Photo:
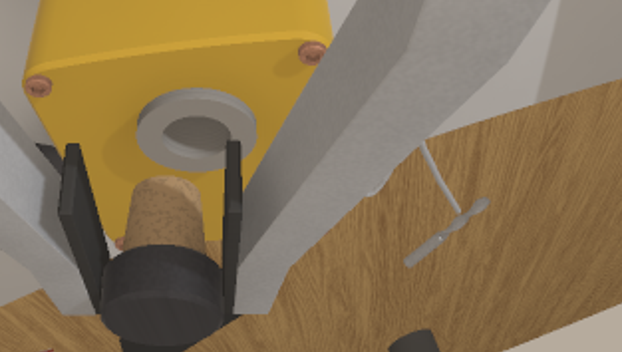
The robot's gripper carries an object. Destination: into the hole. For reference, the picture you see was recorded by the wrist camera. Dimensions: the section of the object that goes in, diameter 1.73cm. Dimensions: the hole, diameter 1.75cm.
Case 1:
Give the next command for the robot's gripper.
Swing the object's tail end 3 degrees further from the camera, pivoting on its tip. Move the object 6.7 mm to the right and 14.2 mm further from the camera. Then guide it straight in.
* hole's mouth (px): (196, 137)
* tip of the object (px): (166, 196)
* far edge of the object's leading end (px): (166, 215)
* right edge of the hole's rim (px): (231, 138)
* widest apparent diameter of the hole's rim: 69 px
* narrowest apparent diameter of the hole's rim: 42 px
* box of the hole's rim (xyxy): [162, 116, 231, 157]
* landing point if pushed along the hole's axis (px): (169, 101)
